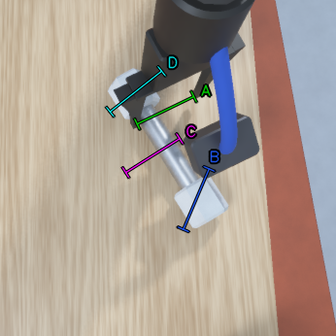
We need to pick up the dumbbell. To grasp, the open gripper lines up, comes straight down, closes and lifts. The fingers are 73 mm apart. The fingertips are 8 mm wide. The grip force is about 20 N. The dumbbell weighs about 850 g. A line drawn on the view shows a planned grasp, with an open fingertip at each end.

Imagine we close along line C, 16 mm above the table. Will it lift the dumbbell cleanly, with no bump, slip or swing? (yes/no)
yes
